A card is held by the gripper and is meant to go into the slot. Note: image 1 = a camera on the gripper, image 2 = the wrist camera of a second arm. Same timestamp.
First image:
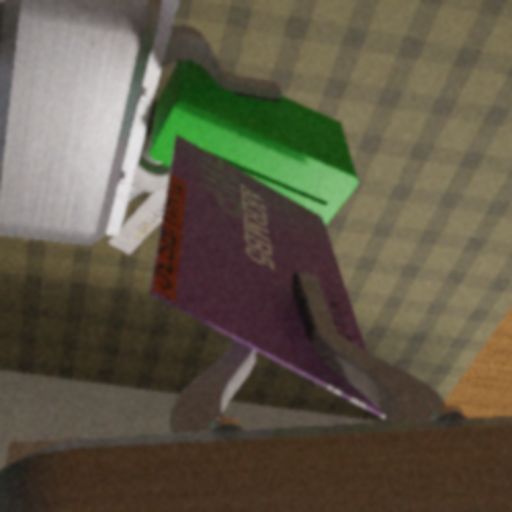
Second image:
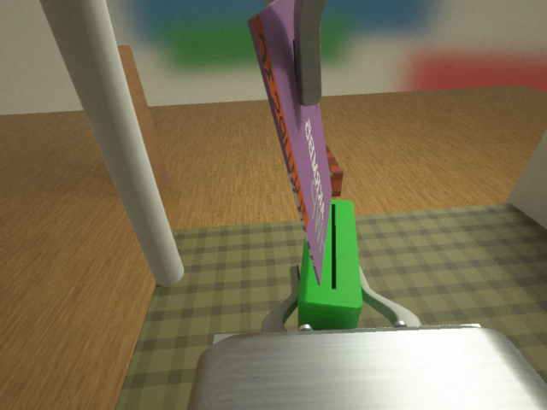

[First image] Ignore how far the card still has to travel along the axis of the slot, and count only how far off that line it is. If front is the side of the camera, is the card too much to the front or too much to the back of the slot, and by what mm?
Too much to the front, 6.0 mm.
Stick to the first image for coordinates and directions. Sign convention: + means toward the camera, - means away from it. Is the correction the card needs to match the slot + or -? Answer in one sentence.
The correction is -.
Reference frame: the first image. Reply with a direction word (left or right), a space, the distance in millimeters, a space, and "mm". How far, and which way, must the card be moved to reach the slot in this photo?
right 1.9 mm
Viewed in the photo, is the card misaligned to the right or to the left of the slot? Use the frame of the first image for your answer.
Left
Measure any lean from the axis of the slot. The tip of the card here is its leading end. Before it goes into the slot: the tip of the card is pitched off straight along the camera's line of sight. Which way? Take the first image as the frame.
Away from the lens
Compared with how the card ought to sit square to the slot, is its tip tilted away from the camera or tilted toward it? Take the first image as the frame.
Away from the camera
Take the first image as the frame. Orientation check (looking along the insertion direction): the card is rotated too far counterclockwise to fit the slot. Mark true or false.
False
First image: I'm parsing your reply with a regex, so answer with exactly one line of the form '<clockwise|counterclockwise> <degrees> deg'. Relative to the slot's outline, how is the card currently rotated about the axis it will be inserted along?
clockwise 5 deg
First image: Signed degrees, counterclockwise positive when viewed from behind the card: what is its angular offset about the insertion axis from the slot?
-5
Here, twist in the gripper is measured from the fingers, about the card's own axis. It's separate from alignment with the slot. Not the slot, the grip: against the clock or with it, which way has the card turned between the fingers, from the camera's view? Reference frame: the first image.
with
